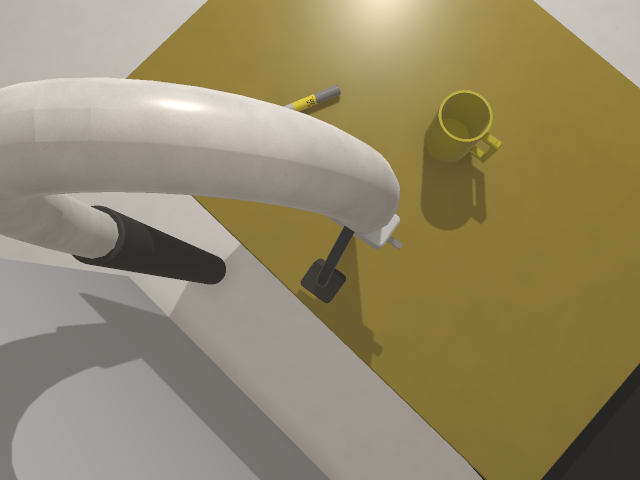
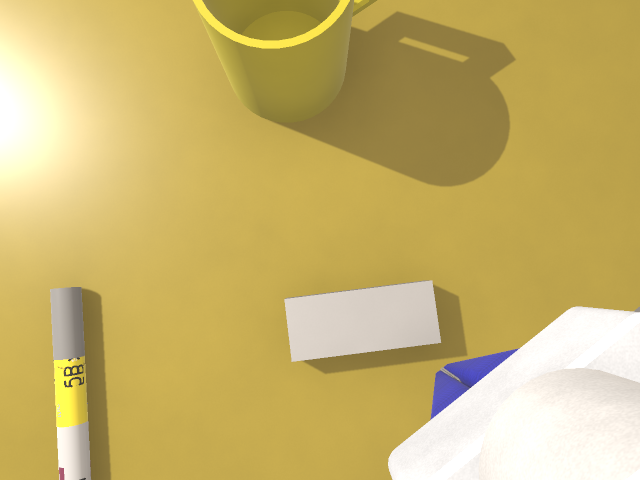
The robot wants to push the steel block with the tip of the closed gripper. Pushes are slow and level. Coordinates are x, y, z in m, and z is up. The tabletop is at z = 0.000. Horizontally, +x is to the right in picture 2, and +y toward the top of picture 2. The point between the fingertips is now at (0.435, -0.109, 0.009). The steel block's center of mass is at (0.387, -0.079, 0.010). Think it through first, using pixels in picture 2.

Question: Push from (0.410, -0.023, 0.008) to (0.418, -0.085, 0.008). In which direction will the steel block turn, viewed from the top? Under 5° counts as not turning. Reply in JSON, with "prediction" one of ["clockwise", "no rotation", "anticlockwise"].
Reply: Center of mass: (361, 319)
Path: (398, 222) to (413, 328)
Looking along the push, its line passes 0.030 m left of the center of mass.
Pushing on the left turns it clockwise.
Answer: {"prediction": "clockwise"}
